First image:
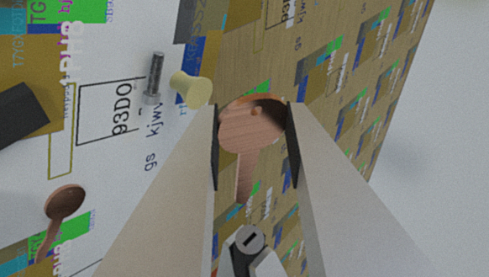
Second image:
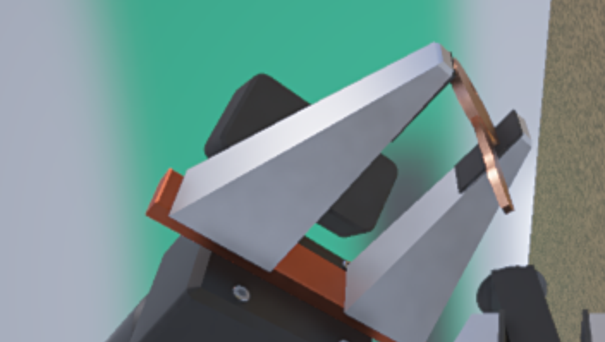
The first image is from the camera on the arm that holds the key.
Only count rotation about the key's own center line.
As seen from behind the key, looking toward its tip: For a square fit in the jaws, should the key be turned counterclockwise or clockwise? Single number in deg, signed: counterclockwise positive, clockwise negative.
-18.1
